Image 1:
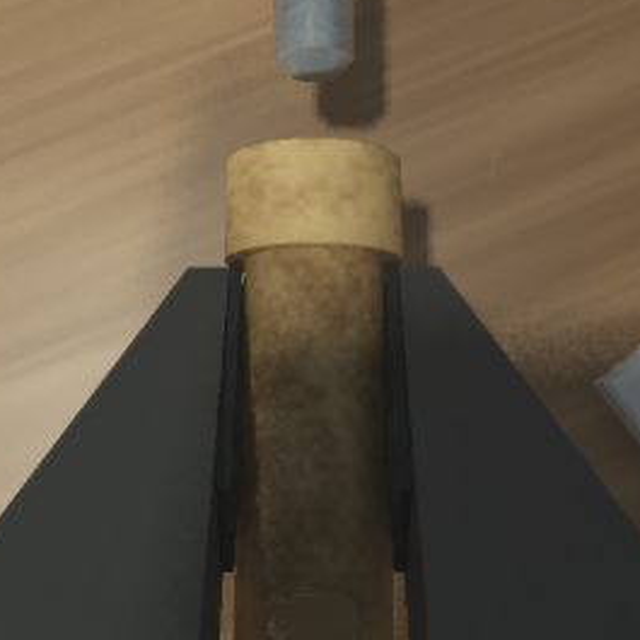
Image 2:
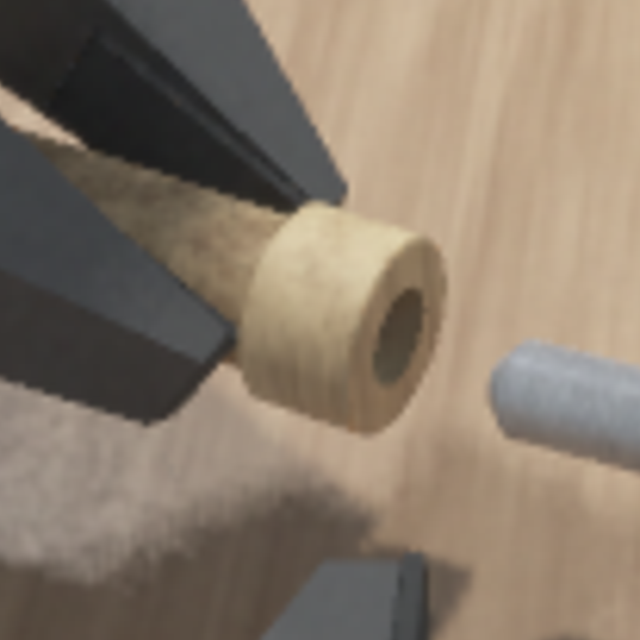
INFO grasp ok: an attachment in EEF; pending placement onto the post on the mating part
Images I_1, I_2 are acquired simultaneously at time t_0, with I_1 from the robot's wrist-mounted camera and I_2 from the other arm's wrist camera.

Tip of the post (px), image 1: (313, 76)
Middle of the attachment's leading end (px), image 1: (313, 160)
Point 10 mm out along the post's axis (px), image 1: (313, 176)
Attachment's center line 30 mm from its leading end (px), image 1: (313, 487)
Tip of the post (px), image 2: (500, 383)
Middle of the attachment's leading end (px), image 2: (399, 337)
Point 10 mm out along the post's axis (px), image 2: (391, 354)
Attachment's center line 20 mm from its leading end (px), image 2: (186, 267)
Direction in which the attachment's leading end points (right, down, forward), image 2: [0.91, 0.26, -0.32]
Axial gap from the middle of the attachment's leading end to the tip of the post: 9 mm
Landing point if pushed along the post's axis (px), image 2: (496, 362)
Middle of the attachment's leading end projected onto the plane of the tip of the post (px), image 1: (313, 70)
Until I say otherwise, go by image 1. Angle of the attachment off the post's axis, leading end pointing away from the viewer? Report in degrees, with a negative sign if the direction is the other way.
5
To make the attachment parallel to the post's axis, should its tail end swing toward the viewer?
No
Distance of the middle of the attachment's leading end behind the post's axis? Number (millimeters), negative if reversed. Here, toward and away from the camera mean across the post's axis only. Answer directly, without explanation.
-2
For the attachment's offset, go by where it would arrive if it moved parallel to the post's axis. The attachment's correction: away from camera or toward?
Away from the camera.
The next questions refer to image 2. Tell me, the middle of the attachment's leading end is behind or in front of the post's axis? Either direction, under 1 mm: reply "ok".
In front
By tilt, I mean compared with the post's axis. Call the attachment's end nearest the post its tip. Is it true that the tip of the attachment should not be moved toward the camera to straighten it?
No
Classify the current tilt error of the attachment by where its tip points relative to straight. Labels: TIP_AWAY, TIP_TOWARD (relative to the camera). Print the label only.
TIP_AWAY
